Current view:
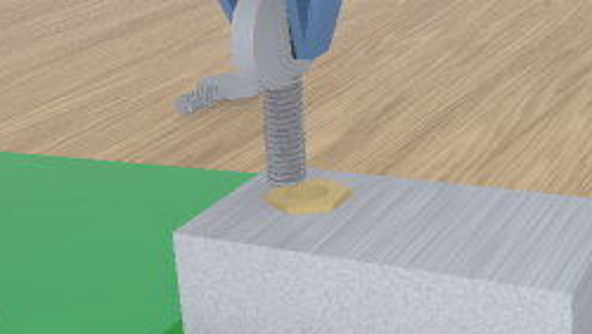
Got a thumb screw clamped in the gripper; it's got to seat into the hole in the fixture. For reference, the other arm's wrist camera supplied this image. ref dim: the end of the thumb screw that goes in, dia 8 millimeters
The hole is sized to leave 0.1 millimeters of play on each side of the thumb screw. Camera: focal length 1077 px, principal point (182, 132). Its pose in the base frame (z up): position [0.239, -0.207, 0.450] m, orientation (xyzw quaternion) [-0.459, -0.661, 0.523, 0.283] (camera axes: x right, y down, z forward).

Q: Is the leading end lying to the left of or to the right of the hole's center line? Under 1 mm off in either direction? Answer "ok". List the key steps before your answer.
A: Leading end at (286, 178), hole at (307, 192)
Gap along the axis ≈ 0.3 mm
Pushed straight in, it lands at (286, 180)
Its miss has a component of 19.7 px to the left
Scale that way ≈ 5.24 px/mm
Offset = 19.7 / 5.24 = 3.8 mm
Answer: left
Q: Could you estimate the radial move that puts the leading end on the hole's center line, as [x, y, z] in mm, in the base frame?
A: [5.5, 6.1, 0.0]
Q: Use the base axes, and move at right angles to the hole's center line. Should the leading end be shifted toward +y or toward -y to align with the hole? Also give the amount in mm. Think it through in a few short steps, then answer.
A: Move to the right ≈ 3.8 mm, along [-0.35, 0.94, 0.00]
Move away from the viewer ≈ -7.3 mm, along [-0.94, -0.35, 0.00]
y: 3.8 × 0.94 + -7.3 × -0.35 = 6.1 mm
Answer: +y, 6.1 mm
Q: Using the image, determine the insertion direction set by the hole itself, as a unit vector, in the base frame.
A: [0.00, 0.00, -1.00]
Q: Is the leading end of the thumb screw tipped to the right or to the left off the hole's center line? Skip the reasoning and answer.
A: left
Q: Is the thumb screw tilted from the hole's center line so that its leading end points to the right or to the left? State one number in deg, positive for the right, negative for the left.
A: -2
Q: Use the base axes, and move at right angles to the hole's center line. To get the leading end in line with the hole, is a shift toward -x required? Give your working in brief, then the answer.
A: Move to the right ≈ 3.8 mm, along [-0.35, 0.94, 0.00]
Move away from the viewer ≈ -7.3 mm, along [-0.94, -0.35, 0.00]
x: 3.8 × -0.35 + -7.3 × -0.94 = 5.5 mm
Answer: no
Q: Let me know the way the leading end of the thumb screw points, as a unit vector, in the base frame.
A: [-0.03, -0.04, -1.00]
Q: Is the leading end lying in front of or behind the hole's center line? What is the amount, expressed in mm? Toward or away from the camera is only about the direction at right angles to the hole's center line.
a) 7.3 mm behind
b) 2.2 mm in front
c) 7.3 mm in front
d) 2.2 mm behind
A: a
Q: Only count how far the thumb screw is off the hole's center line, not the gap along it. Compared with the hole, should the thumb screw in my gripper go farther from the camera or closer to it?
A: It should go closer to the camera.
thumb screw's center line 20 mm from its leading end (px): (281, 81)
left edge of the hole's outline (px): (285, 193)
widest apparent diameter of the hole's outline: 44 px
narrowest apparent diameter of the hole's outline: 15 px
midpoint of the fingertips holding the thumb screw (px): (287, 53)
